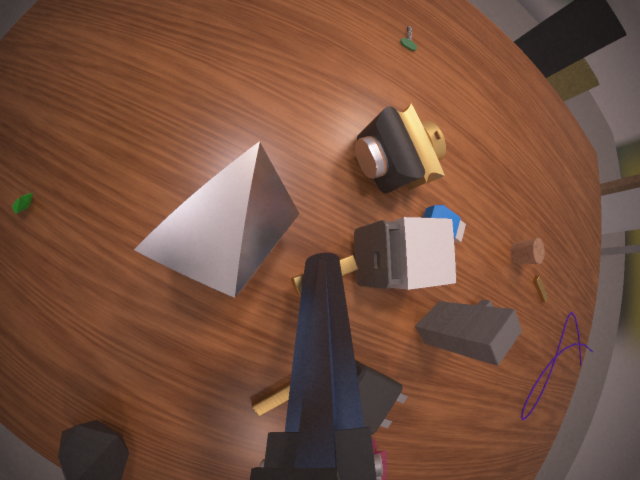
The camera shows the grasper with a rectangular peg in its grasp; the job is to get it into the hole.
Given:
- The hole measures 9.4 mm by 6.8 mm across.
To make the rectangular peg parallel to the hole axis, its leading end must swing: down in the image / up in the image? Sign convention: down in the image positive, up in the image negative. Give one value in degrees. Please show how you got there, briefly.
Leading end at [353, 262]
30 mm back along its center line: [307, 281]
If it were straight, that would be at [303, 264]
The difference has a component of 16.5 px down in the image
At about 1.84 px/mm, that's 16.5 / 1.84 = 9.0 mm
Its tail end leans asin(9.0 / 30) = 17° that way, so its leading end points up in the image
Answer: +17
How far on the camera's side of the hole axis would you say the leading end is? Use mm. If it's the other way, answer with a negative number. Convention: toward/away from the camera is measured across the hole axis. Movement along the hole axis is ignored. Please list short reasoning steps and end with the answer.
Leading end at [353, 262], hole at [377, 260]
Gap along the axis ≈ 9.2 mm
Pushed straight in, it lands at [367, 261]
Its miss has a component of 9.7 px farther from the camera
Scale that way ≈ 0.82 px/mm
Offset = 9.7 / 0.82 = 11.8 mm
Answer: -11.8
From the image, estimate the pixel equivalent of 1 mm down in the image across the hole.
1.8
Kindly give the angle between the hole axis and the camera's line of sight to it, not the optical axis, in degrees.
61°
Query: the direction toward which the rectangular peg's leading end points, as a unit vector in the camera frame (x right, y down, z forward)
[0.88, -0.30, 0.37]
